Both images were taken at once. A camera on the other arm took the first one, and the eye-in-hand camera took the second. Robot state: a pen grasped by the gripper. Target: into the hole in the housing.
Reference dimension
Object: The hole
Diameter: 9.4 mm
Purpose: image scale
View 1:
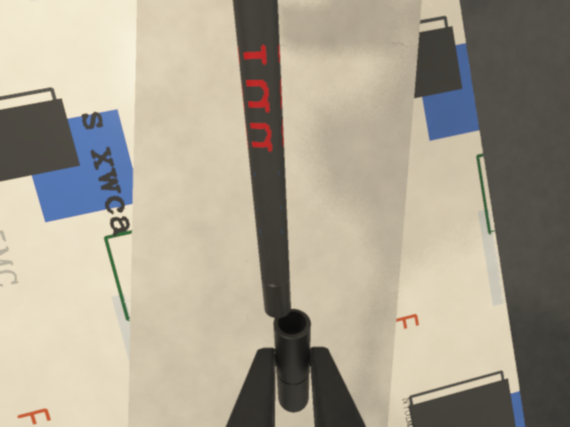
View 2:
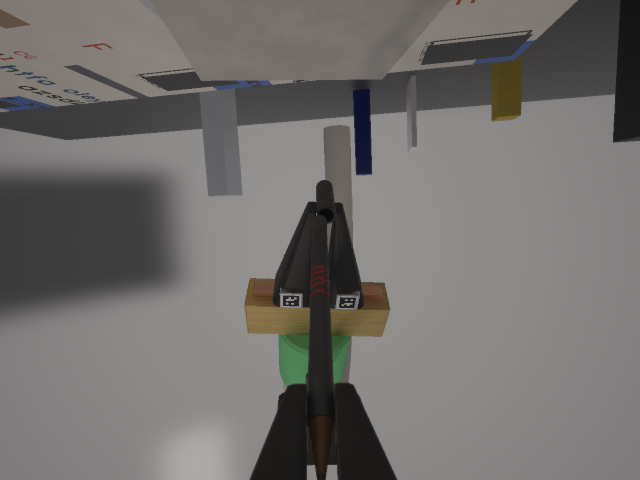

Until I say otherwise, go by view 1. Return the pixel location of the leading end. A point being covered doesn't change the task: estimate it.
(277, 309)
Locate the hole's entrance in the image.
(292, 322)
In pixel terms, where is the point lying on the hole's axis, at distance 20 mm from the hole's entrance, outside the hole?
(291, 275)
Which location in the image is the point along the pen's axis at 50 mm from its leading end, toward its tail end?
(266, 158)
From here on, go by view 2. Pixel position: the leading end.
(319, 220)
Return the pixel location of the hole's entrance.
(326, 215)
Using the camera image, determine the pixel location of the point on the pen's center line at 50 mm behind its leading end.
(319, 268)
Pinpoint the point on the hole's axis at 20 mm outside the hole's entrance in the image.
(327, 232)
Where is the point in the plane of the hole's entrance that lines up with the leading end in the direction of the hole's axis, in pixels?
(319, 215)
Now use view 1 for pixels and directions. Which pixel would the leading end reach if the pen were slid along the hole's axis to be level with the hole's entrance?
(278, 322)
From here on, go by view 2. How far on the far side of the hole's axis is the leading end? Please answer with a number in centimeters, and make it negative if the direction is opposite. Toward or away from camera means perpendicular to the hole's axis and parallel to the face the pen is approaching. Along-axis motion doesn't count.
0.0
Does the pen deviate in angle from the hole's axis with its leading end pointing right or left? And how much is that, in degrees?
right, 1°
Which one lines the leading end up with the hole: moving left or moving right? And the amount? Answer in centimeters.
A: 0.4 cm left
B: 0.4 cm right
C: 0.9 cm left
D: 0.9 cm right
B
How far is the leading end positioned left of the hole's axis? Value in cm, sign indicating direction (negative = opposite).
0.4
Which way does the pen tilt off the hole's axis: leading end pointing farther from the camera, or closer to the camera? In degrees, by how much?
farther, 1°
